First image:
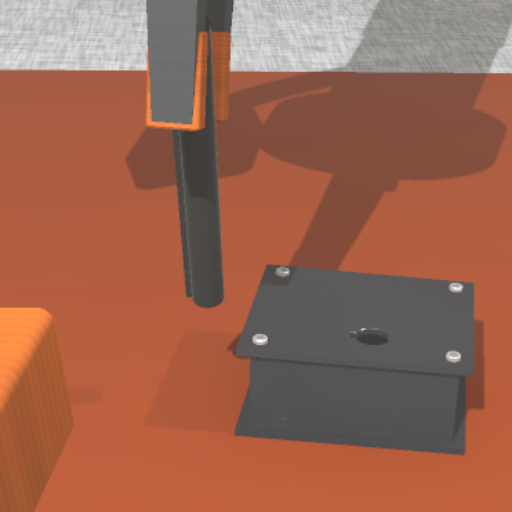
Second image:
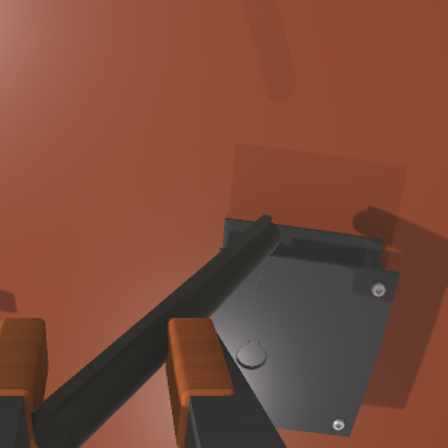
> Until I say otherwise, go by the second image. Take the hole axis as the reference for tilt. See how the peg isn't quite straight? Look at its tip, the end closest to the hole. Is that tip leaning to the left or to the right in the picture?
Right
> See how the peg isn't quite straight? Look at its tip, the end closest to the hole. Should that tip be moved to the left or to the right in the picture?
Left
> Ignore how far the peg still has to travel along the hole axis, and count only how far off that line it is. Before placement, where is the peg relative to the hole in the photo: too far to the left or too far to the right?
It's too far to the right.
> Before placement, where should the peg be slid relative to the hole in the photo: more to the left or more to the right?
It should be slid more to the left.
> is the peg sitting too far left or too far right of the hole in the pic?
too far right
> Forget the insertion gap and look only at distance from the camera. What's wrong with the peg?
Too close to the camera.
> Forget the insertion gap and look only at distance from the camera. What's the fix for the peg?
Move it away from the camera.
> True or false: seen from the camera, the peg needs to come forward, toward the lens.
False
